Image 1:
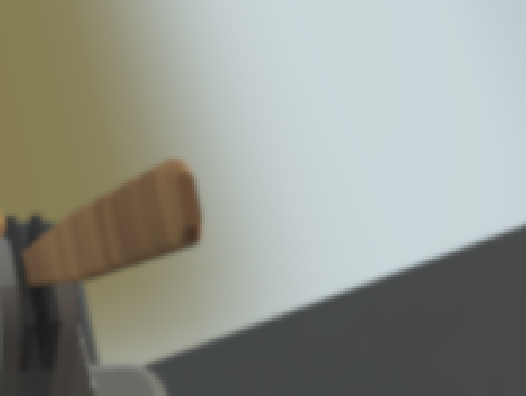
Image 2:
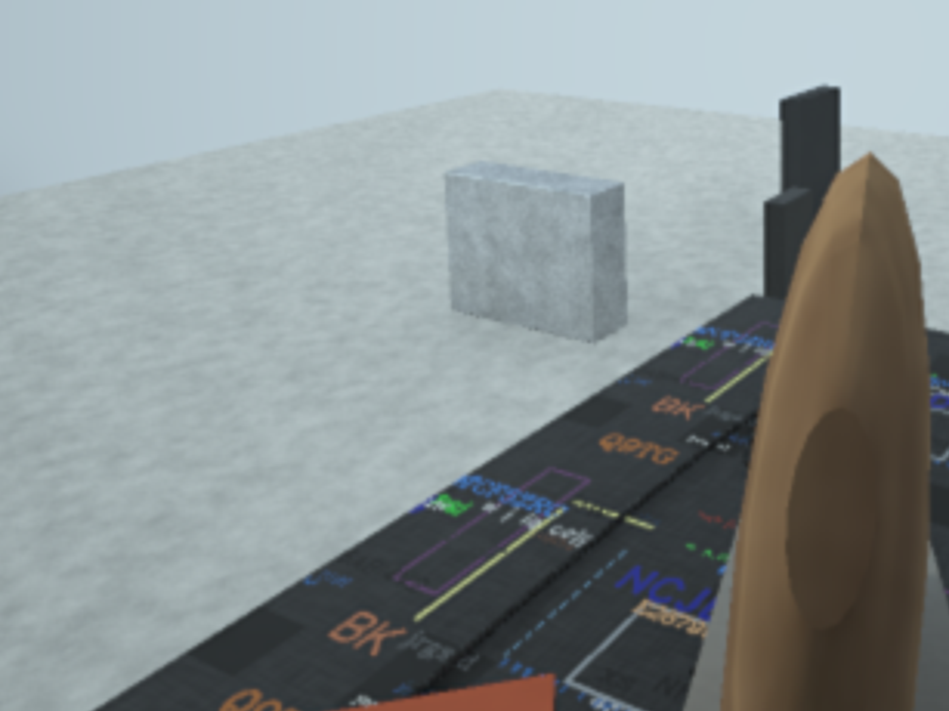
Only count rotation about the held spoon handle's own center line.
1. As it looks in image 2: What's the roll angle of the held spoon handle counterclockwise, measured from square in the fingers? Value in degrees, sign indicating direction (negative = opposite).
-6.1
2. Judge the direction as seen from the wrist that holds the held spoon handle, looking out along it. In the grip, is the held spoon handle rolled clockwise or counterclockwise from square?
clockwise
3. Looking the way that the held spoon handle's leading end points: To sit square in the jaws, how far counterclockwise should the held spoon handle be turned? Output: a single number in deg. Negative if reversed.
6.1
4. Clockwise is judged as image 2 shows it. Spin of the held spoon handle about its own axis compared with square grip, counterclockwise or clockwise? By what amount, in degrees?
clockwise, 6.1 degrees
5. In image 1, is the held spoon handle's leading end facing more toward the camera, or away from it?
toward
